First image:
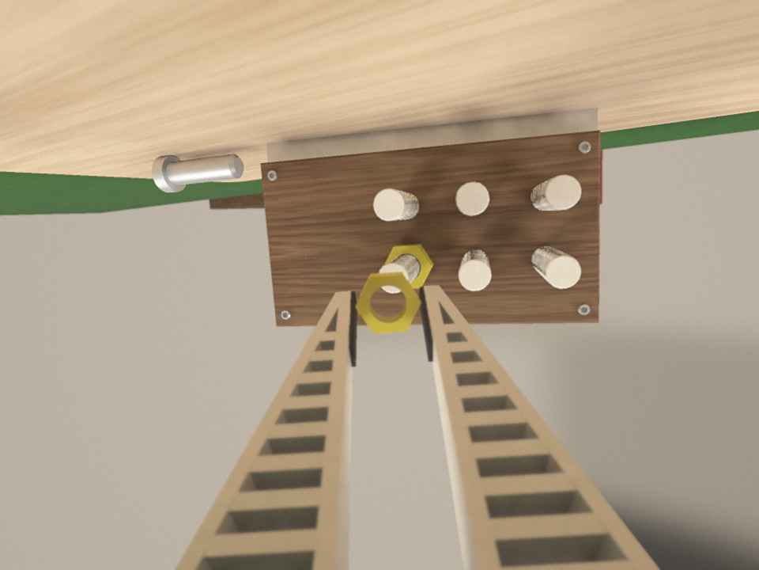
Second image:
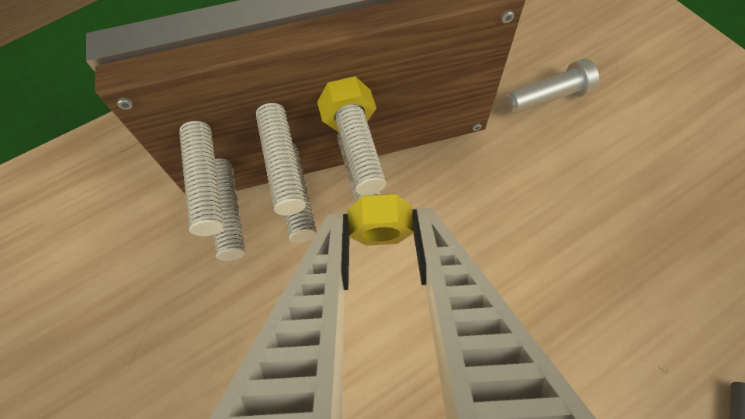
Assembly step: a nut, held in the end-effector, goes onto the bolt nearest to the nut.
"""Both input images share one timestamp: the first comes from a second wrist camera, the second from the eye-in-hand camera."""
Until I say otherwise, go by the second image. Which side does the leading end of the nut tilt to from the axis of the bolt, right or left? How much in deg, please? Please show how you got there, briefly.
Leading end at (379, 206)
10 mm back along its center line: (381, 239)
If it were straight, that would be at (389, 238)
The difference has a component of 7.4 px left
At about 3.62 px/mm, that's 7.4 / 3.62 = 2.0 mm
Its tail end leans asin(2.0 / 10) = 12° that way, so its leading end points right
=> 12 degrees right
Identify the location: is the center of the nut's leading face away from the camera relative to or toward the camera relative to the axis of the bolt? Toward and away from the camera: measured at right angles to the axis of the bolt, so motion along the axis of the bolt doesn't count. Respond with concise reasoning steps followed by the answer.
The second image: leading end at (379, 206), bolt at (371, 187)
The first image: leading end at (387, 299), bolt at (392, 278)
Let g be the gap along the axis, d the offset away from the second image's camera, and s the offset to the right in the second image
s ≈ 0.6 mm
In the second image it looks 5.9 mm out along the axis: 0.88 g + 0.47 d = 5.9
In the first image it looks 4.2 mm across the axis (down is positive): -0.88 d - 0.48 s = 4.2
Solving: g = 9.4 mm, d = -5.1 mm
=> toward
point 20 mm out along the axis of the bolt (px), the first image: (379, 288)
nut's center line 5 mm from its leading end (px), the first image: (388, 302)
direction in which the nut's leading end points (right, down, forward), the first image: [0.01, -0.14, 0.99]
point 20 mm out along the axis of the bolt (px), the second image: (389, 247)
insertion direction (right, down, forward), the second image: [-0.26, -0.87, 0.43]
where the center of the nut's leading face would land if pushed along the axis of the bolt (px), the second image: (371, 179)
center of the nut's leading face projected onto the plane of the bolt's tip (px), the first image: (393, 294)
